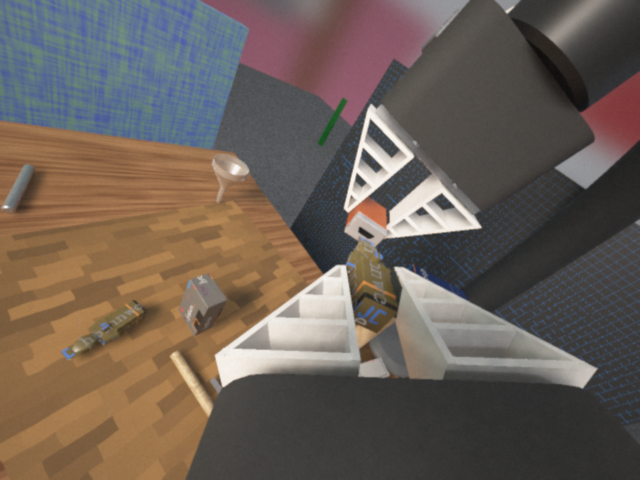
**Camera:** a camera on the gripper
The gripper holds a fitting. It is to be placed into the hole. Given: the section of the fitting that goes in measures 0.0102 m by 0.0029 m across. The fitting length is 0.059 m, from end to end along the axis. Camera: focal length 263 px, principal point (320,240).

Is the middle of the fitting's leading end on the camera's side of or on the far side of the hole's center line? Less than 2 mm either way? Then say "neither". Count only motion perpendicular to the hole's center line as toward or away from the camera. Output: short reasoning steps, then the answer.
Tip at (364,240), hole at (365,233)
Gap along the axis ≈ 8.5 mm
Pushed straight in, it lands at (365,233)
Its miss has a component of 0.3 px away from the camera
Scale that way ≈ 1.43 px/mm
Offset = 0.3 / 1.43 = 0.2 mm
Answer: neither
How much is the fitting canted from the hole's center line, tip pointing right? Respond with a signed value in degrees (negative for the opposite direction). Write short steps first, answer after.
Tip at (364,240)
50 mm back along its center line: (370,300)
If it were straight, that would be at (358,298)
The difference has a component of 11.8 px right
At about 2.38 px/mm, that's 11.8 / 2.38 = 5.0 mm
Its back end leans asin(5.0 / 50) = 6° that way, so its tip points left
Answer: -6
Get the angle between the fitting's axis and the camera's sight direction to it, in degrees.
31
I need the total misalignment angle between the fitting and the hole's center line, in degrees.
6
